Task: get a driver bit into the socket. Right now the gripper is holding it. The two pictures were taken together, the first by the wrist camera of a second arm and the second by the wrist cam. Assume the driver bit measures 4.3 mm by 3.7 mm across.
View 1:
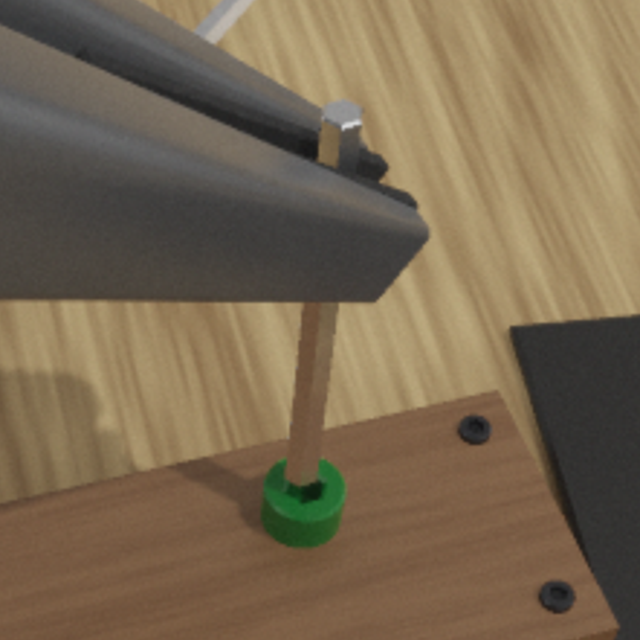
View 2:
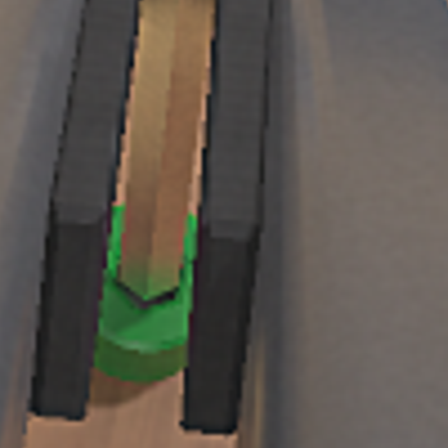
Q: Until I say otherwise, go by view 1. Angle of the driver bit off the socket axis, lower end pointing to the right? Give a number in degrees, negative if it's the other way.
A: 1
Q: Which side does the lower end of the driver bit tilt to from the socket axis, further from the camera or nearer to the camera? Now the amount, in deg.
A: Nearer, 2 degrees
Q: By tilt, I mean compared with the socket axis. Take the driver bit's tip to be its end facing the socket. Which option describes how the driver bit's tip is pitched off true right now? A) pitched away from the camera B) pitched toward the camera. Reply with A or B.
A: B
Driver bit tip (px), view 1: [301, 473]
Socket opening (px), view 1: [305, 485]
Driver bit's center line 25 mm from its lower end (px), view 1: [318, 325]
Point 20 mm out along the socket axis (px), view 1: [322, 378]
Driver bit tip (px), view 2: [149, 268]
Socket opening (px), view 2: [148, 272]
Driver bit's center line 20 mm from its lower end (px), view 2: [164, 132]
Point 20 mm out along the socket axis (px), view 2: [180, 142]
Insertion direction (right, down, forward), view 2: [-0.13, 0.58, 0.80]
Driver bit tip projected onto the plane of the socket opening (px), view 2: [145, 283]
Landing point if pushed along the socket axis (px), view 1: [299, 486]
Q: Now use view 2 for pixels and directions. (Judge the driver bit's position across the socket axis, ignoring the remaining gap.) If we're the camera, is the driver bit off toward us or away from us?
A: toward us
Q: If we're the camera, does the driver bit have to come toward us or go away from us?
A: away from us
